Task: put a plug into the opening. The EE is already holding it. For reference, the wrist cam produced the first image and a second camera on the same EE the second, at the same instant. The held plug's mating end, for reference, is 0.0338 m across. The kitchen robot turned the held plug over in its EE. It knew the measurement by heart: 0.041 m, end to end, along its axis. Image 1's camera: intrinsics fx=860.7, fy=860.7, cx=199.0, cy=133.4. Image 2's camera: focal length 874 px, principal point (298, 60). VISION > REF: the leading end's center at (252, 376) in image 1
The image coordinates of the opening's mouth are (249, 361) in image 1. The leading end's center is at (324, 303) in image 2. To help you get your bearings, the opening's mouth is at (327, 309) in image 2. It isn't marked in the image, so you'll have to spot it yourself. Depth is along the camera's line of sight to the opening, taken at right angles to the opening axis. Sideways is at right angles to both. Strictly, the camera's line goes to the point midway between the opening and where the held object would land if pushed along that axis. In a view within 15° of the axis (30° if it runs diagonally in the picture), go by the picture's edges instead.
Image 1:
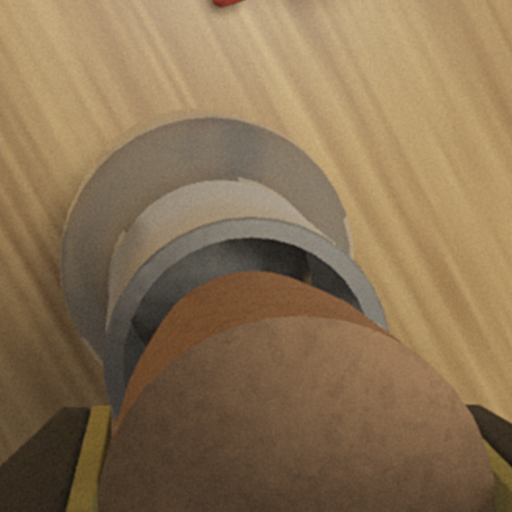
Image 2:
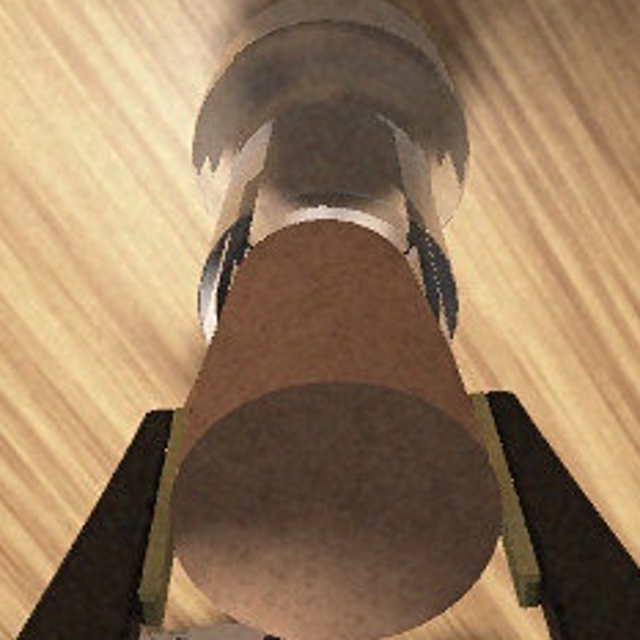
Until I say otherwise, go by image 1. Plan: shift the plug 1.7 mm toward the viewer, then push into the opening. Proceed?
No. Tilt the plug's rear end 3.2° away from the viewer, pivoting on its leading end. Then make that move, and guide it straight in.
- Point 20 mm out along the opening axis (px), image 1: (272, 419)
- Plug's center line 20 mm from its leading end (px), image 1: (269, 429)
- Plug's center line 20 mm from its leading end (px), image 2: (328, 390)
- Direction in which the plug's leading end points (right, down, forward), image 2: [0.00, -0.30, 0.95]
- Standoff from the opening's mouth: 1.0 mm
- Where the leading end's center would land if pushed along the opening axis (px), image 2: (324, 300)
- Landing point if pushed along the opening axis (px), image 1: (251, 373)
